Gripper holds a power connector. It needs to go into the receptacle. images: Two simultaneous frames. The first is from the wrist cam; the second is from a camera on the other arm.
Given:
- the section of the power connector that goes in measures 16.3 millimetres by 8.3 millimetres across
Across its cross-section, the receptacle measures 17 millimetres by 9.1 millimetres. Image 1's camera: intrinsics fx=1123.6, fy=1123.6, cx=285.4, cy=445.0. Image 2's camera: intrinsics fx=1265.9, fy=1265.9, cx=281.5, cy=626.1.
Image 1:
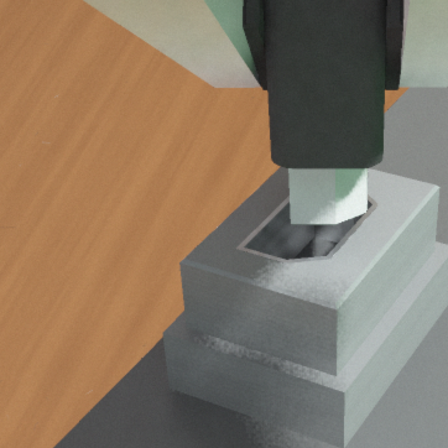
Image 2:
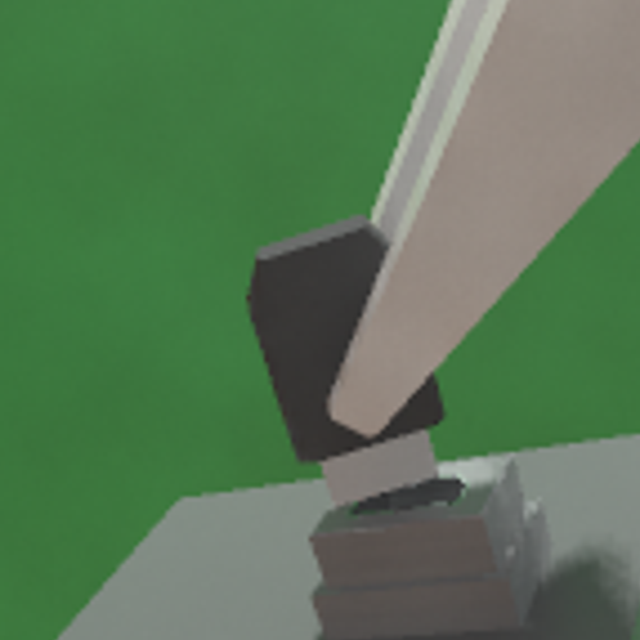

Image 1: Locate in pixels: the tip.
(331,186)
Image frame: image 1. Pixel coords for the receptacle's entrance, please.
(314,220)
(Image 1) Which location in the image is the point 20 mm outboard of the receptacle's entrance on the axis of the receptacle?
(313,51)
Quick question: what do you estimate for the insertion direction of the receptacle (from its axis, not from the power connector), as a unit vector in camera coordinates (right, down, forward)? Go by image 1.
[0.02, 0.73, 0.69]
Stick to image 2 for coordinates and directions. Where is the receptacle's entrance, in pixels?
(410,494)
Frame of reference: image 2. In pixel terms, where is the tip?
(383,482)
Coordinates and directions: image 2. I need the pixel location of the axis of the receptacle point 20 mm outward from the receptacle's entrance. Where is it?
(374,371)
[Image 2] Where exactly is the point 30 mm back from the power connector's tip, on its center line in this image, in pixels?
(328,293)
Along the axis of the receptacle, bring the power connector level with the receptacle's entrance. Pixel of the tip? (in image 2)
(388,496)
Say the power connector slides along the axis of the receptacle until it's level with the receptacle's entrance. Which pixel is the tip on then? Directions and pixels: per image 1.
(331,205)
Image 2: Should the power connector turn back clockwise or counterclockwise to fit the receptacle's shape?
clockwise
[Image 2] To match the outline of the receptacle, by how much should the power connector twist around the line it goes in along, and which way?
Clockwise, 24°.
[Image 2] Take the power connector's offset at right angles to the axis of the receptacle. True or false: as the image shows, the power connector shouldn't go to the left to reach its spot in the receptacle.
True
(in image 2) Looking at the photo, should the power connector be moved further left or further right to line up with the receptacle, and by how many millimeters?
Further right, 3 mm
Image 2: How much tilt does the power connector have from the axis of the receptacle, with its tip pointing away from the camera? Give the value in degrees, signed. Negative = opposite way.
1
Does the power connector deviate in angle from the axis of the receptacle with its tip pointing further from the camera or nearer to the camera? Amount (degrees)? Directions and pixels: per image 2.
Further, 1°
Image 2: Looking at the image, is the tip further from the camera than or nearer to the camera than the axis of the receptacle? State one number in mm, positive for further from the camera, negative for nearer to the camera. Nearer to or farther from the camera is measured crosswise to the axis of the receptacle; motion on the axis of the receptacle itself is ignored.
2
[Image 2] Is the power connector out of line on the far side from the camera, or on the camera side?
On the far side from the camera, 2 mm.
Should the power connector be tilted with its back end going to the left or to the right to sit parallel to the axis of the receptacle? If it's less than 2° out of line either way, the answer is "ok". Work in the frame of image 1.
ok
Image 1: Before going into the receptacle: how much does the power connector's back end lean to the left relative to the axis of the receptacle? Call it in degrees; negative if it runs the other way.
1
